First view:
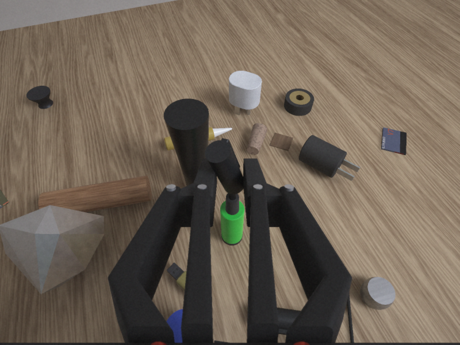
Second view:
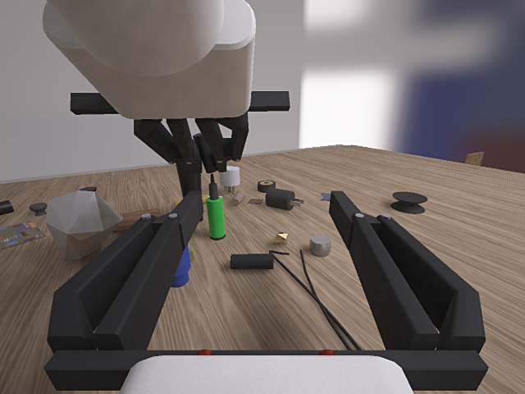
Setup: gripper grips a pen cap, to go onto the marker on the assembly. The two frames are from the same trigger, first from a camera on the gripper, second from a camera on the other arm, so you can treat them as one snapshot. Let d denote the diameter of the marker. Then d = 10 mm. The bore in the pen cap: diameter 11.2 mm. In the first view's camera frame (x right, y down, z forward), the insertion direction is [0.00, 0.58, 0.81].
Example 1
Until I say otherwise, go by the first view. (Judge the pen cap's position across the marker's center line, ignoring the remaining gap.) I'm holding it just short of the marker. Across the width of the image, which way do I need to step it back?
To the left.
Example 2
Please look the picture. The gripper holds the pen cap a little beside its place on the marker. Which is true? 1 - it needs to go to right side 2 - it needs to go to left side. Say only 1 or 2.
2
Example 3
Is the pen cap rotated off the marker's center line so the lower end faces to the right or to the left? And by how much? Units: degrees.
right, 13°
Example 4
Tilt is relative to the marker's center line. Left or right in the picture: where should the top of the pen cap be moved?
Right
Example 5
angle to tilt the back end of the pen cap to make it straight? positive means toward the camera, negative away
-7°
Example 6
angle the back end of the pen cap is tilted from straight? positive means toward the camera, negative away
+7°
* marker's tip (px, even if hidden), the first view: [232, 188]
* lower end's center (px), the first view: [234, 184]
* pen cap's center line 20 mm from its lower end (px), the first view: [226, 169]
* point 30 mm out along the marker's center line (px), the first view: [232, 159]
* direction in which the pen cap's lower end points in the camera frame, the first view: [0.24, 0.47, 0.85]
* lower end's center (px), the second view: [212, 170]
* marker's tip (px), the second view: [211, 173]
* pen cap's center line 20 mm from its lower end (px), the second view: [206, 152]
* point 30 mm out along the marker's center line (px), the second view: [209, 145]
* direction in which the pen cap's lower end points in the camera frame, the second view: [0.23, 0.85, 0.48]
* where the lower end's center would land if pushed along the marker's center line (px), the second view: [213, 173]
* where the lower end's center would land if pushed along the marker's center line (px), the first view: [234, 187]
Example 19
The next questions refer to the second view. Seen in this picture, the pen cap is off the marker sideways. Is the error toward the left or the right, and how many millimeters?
Toward the right, 1.2 mm
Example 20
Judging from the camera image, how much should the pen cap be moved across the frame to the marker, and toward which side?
1.2 mm toward the left
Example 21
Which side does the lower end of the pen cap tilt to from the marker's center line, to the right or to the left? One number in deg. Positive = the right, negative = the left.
14
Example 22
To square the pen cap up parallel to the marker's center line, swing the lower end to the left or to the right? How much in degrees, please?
left, 14°
